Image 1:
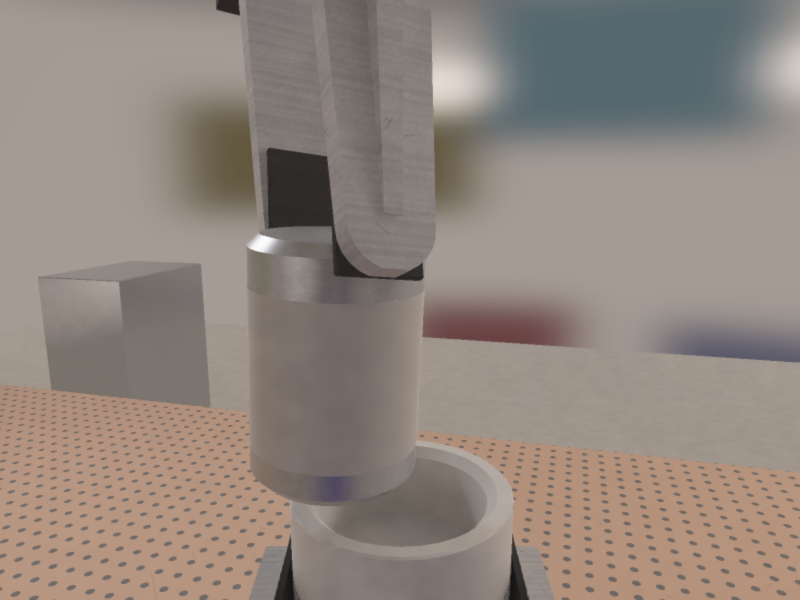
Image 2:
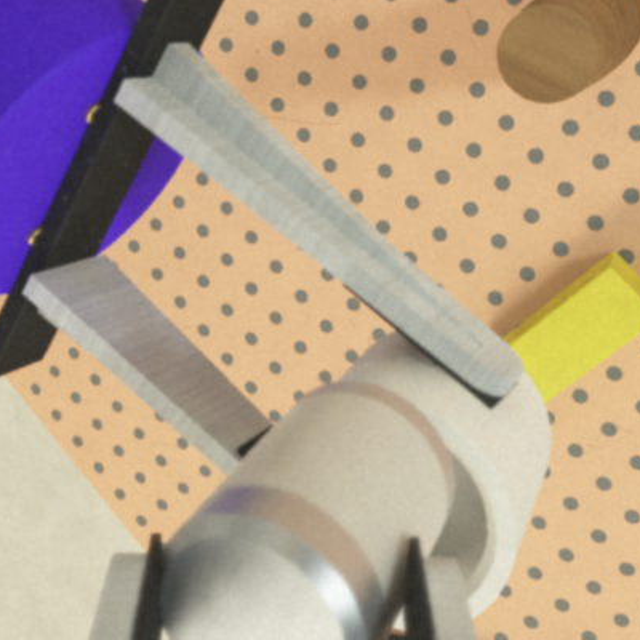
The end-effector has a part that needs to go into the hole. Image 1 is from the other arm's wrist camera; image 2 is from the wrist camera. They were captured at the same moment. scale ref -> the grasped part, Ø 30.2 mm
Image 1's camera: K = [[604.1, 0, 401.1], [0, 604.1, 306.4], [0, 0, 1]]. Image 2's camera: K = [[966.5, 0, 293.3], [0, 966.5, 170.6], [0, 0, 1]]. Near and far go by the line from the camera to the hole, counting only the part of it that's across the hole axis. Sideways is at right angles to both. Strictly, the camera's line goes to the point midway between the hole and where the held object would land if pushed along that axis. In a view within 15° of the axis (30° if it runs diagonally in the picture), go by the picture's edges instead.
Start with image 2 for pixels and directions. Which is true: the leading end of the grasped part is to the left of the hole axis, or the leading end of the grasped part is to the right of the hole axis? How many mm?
left, 7.6 mm
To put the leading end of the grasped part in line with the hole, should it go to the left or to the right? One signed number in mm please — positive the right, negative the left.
7.6
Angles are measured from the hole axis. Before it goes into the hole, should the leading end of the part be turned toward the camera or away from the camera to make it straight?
away
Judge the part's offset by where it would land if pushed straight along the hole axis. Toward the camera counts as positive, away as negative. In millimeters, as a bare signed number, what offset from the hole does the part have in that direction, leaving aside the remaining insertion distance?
13.0
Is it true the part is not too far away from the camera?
Yes
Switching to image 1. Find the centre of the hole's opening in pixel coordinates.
(401, 488)
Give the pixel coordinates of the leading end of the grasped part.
(333, 467)
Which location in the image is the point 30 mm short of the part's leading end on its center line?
(336, 310)
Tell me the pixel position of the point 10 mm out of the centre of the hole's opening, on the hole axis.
(401, 442)
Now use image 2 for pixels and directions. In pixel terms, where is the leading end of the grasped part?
(368, 460)
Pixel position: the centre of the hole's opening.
(387, 516)
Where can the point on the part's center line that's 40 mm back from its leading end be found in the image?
(261, 614)
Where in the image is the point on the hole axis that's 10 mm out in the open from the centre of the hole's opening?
(369, 546)
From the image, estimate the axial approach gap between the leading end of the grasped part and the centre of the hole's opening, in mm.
9.0 mm
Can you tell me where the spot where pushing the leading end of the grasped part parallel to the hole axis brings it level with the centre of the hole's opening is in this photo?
(385, 436)
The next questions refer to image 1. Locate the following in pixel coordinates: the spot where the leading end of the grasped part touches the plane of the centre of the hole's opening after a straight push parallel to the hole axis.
(334, 510)
